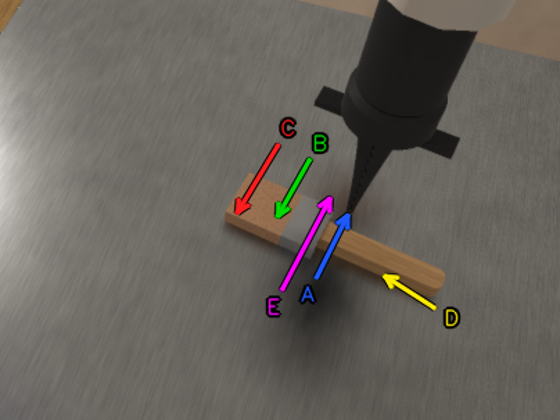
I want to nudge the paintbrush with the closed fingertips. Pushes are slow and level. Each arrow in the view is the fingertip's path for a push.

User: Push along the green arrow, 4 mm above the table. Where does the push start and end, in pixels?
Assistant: From [309, 159] to [277, 215]

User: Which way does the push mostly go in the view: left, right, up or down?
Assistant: down

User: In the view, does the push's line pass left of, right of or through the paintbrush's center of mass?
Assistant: Left of it

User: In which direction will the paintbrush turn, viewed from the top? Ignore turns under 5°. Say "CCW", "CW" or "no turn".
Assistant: CCW
